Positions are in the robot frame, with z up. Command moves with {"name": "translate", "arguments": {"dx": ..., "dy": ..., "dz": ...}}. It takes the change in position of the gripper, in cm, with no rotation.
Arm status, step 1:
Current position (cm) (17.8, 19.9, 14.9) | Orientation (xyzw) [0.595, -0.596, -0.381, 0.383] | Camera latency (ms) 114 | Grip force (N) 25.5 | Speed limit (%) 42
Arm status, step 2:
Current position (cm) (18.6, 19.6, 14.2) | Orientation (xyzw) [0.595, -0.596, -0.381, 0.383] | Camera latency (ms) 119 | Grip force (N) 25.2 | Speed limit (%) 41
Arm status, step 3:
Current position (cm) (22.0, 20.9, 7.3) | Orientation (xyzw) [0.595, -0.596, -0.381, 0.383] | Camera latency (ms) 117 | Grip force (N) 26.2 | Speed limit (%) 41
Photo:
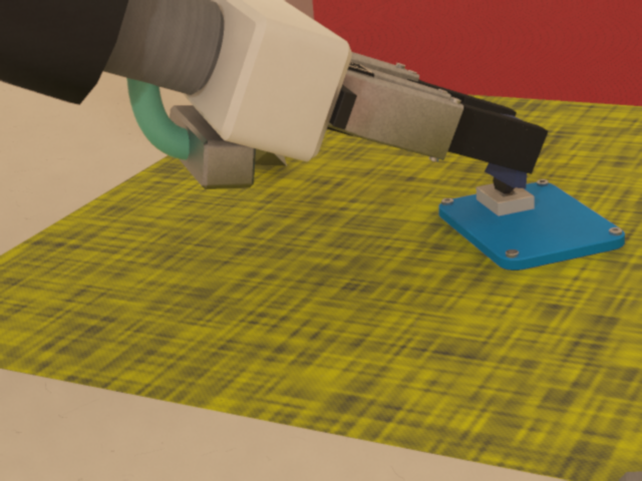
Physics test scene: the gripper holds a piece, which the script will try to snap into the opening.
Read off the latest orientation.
[0.595, -0.596, -0.381, 0.383]

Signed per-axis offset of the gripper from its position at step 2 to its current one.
(3.4, 1.3, -6.9)
